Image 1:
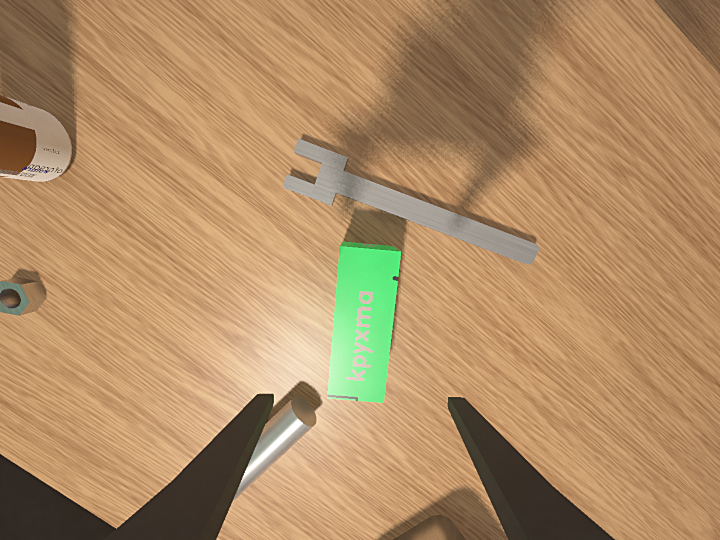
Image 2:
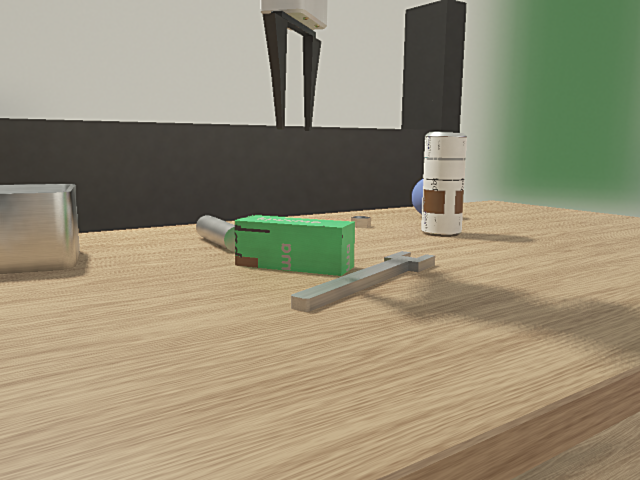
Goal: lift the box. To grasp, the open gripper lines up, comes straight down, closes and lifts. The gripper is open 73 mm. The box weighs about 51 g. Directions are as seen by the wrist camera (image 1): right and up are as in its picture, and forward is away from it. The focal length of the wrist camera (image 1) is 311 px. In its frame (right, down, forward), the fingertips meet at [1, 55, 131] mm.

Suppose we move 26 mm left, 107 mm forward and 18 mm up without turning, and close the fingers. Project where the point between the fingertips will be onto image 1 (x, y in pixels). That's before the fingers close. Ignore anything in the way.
[326, 318]

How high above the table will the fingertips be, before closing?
23 mm

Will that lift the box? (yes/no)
no
